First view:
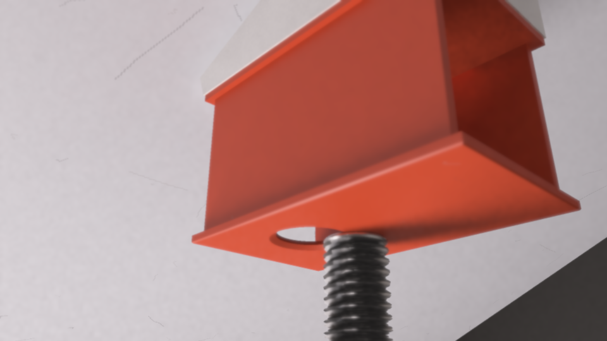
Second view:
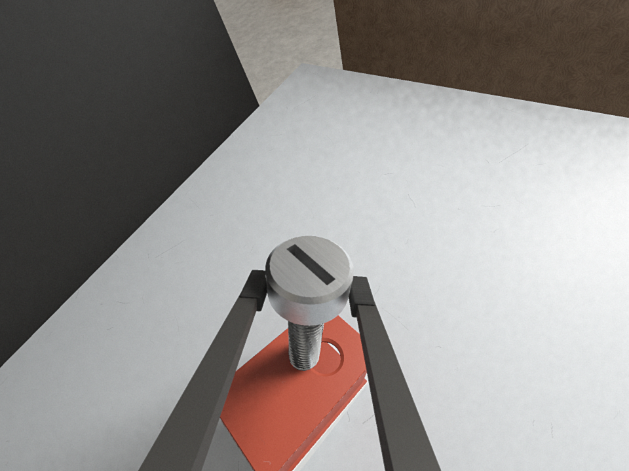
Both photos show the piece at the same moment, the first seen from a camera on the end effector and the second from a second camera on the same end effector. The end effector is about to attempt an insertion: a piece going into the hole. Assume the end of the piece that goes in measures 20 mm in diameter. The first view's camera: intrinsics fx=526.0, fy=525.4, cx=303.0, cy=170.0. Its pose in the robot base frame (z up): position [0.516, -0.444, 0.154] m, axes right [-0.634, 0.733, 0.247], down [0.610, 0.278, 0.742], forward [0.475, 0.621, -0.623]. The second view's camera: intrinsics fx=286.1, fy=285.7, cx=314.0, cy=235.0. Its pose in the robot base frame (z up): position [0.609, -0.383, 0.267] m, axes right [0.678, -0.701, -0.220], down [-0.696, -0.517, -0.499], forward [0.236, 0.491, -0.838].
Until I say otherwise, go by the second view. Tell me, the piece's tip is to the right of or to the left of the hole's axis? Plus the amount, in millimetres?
left, 13.4 mm
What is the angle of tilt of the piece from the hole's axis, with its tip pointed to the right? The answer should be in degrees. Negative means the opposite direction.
0
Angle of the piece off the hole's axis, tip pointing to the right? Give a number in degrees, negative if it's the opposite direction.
0
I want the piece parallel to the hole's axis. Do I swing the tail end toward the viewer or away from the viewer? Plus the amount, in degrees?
0°
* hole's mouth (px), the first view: (310, 239)
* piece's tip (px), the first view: (355, 239)
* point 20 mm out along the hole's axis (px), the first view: (310, 306)
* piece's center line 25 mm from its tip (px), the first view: (358, 325)
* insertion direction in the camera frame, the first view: [0.01, -0.92, 0.40]
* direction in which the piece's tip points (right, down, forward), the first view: [0.01, -0.92, 0.40]
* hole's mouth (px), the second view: (324, 356)
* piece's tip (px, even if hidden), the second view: (303, 355)
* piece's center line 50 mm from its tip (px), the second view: (306, 314)
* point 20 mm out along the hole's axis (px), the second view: (327, 341)
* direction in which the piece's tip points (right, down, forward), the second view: [-0.05, 0.72, 0.69]
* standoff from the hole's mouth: 0.2 mm
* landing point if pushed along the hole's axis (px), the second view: (303, 355)
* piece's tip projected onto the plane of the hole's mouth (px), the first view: (355, 239)
